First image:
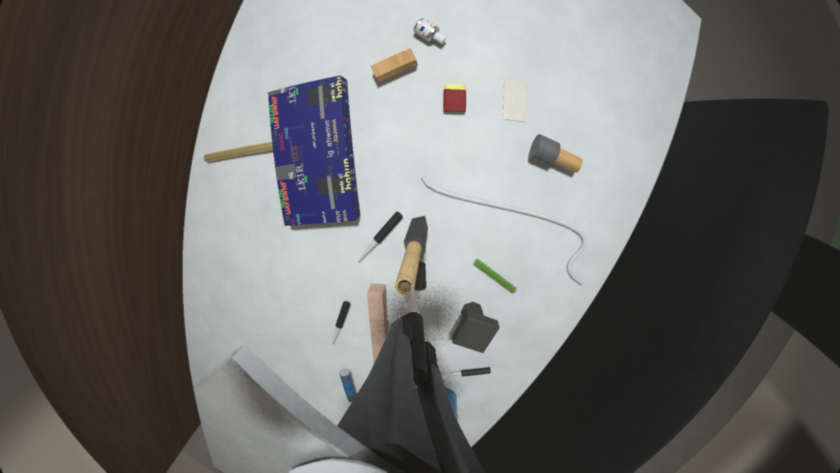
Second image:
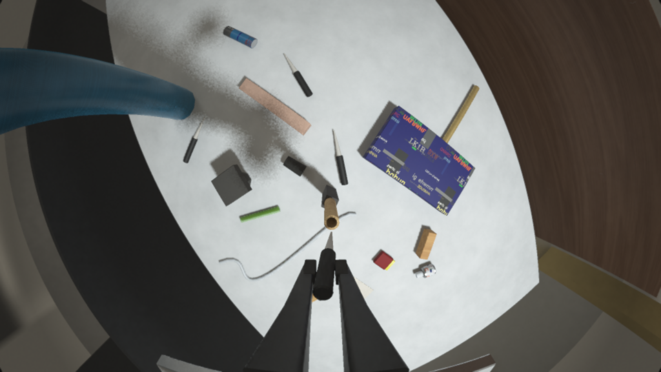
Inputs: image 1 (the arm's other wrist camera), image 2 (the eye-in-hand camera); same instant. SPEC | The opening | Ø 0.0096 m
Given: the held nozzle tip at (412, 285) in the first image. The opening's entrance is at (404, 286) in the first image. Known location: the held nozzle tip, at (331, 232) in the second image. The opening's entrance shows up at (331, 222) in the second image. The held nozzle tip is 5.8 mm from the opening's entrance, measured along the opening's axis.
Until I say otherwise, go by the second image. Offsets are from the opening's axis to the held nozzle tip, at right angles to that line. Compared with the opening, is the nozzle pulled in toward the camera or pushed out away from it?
Pushed out
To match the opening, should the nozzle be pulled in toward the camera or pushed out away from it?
Pulled in
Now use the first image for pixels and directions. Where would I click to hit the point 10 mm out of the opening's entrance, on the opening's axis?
(403, 293)
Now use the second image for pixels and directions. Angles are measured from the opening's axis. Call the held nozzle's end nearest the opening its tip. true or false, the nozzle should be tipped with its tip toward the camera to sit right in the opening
false
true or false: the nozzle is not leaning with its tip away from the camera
true
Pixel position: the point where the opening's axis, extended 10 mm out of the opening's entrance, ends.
(331, 226)
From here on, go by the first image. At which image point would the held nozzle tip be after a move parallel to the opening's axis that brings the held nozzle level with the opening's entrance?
(412, 281)
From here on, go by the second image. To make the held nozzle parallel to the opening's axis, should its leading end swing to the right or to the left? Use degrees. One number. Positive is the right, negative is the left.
-5
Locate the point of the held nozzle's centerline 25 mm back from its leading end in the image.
(329, 245)
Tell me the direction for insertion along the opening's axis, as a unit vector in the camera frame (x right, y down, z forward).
[-0.02, -0.14, 0.99]
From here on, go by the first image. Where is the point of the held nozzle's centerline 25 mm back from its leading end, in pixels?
(412, 305)
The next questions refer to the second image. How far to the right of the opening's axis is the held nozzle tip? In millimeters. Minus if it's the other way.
-1
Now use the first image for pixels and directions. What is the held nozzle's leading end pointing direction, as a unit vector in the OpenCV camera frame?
[-0.04, -0.32, 0.94]
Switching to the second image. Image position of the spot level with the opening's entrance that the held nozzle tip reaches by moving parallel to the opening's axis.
(331, 230)
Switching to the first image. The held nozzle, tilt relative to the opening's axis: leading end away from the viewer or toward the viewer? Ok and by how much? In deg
0°
